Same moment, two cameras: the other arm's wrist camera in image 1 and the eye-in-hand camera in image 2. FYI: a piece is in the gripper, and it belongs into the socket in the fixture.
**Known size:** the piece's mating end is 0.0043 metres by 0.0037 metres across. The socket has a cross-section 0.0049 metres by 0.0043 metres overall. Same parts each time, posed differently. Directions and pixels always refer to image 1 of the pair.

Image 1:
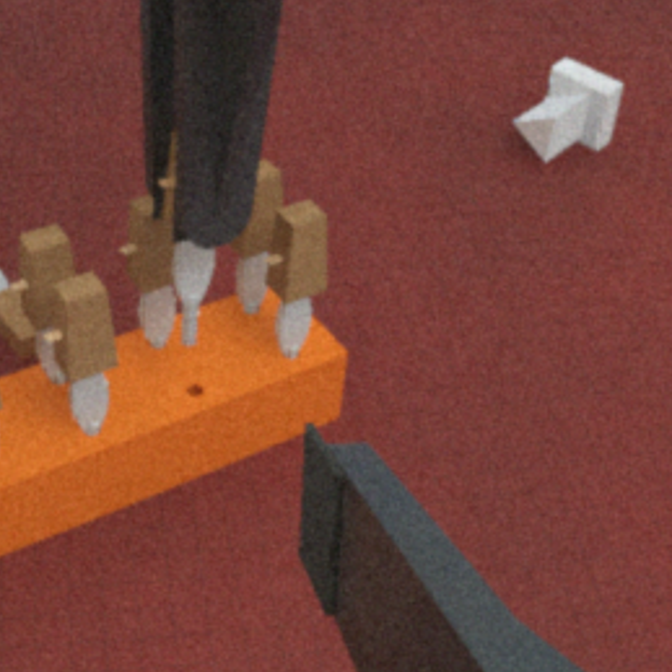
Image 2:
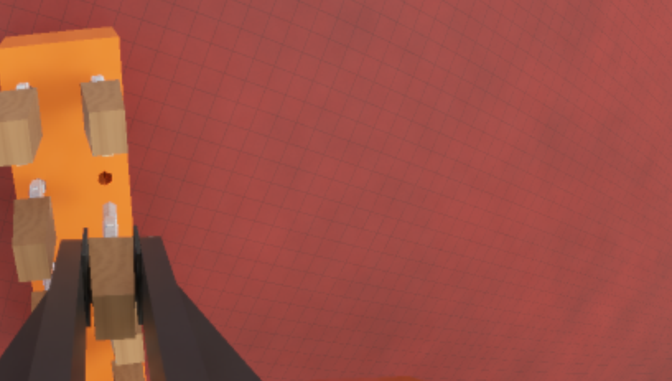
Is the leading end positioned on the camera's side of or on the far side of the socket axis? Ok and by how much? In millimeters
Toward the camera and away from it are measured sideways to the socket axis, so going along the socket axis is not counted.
camera's side, 0.7 mm

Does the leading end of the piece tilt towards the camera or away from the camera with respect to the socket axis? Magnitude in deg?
towards, 5.4°

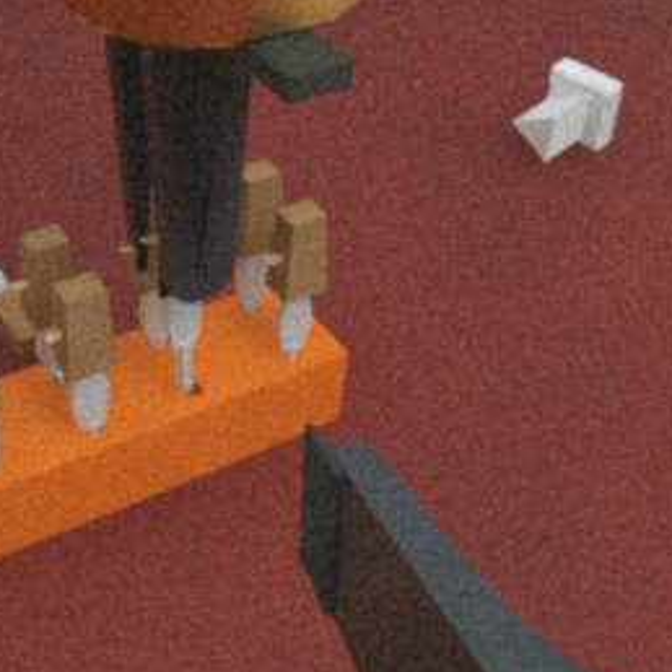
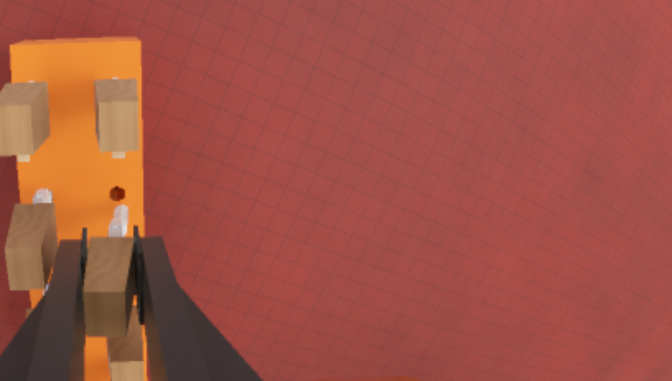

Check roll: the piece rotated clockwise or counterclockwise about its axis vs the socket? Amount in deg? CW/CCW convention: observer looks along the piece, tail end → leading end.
0.0°

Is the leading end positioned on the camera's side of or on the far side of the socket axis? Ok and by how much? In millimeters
camera's side, 2.7 mm

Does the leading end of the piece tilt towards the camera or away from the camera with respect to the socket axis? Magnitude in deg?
towards, 5.1°
